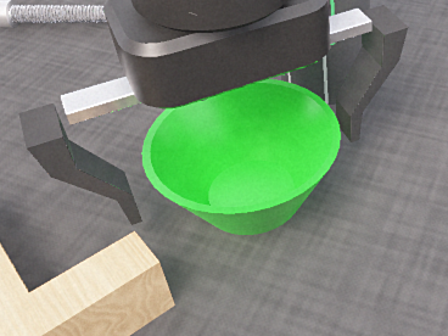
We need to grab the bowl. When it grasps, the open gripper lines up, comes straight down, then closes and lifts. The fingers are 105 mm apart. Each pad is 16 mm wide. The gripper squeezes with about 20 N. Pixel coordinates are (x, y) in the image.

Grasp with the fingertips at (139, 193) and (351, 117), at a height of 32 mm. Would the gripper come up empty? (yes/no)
no
